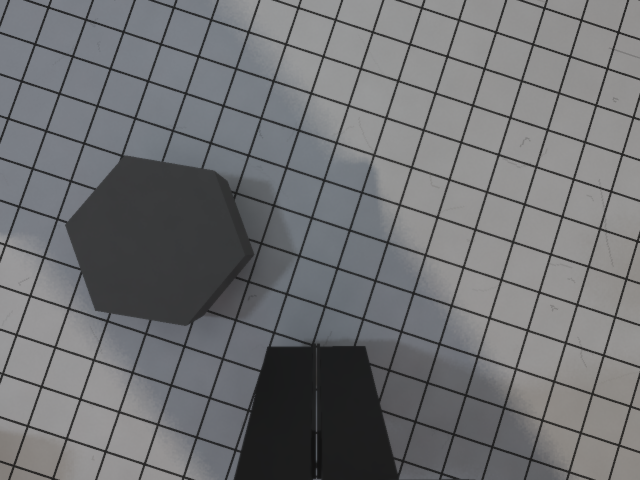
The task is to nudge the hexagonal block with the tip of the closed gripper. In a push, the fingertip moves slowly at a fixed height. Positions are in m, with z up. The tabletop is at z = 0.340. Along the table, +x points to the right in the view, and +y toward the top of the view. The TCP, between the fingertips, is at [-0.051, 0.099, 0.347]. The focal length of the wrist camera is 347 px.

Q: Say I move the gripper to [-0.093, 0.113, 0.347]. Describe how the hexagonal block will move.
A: It slides, and turns clockwise by about 30° (seen from above).
